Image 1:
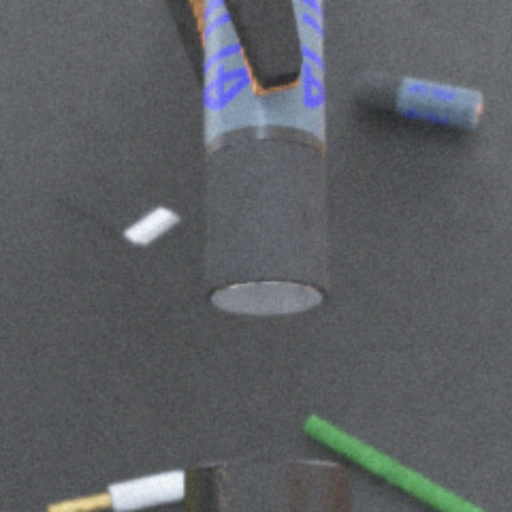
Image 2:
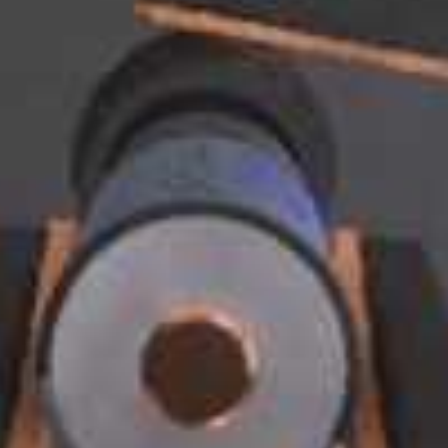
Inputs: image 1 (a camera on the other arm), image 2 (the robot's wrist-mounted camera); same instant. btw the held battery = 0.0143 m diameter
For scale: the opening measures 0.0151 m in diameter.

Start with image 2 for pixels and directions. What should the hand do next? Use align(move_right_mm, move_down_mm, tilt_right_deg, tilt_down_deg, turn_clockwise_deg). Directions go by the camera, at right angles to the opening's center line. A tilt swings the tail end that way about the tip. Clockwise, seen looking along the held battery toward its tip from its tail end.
align(-0.1, 0.2, 0, 0, 0)
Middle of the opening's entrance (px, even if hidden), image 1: (267, 469)
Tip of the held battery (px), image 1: (266, 299)
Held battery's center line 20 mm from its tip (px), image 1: (264, 138)
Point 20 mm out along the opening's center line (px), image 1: (264, 299)
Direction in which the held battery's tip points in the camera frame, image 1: [0.01, 0.98, -0.18]
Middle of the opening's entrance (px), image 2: (203, 190)
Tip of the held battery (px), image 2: (204, 220)
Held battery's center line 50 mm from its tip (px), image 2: (198, 365)
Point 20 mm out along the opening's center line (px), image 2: (202, 224)
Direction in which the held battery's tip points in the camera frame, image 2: [0.05, 0.05, 1.00]
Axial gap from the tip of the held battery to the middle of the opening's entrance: 19.9 mm
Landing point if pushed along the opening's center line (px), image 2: (204, 187)
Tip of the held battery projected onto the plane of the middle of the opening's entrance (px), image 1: (269, 469)

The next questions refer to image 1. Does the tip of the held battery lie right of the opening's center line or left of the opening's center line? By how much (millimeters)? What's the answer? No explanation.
Right, 0.2 mm
